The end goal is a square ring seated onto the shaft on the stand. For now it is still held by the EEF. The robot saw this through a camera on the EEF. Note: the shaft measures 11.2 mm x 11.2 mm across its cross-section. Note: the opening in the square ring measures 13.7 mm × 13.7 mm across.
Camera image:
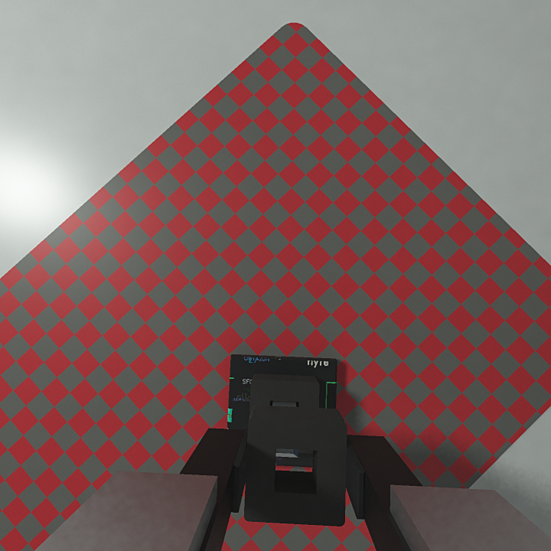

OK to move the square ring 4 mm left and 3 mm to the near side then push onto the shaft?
Yes. It's already straight, so go ahead.
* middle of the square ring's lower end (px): x=294, y=451
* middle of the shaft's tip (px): x=283, y=443
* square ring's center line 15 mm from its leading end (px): x=295, y=468
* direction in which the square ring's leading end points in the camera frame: [0.02, 0.09, 1.00]
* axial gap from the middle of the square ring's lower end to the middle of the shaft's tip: 1 mm
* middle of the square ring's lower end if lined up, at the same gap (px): x=283, y=444
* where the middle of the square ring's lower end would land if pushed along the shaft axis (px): x=294, y=450
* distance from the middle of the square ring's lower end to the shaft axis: 5 mm
